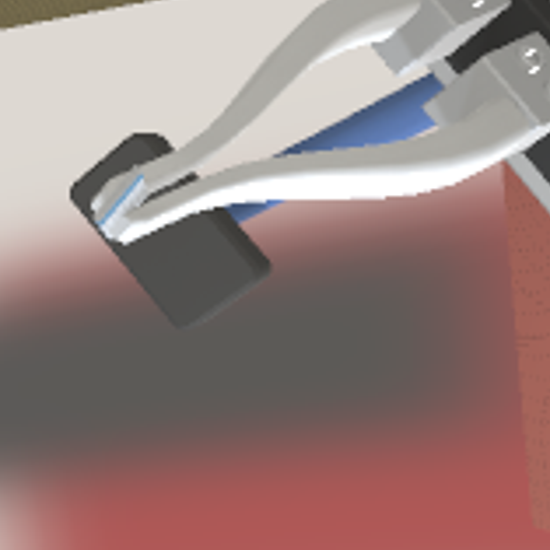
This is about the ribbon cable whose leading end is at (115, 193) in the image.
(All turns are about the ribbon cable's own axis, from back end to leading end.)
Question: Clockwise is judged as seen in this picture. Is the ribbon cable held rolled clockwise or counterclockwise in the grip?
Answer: counterclockwise

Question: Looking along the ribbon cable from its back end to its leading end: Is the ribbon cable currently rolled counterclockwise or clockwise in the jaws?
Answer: clockwise
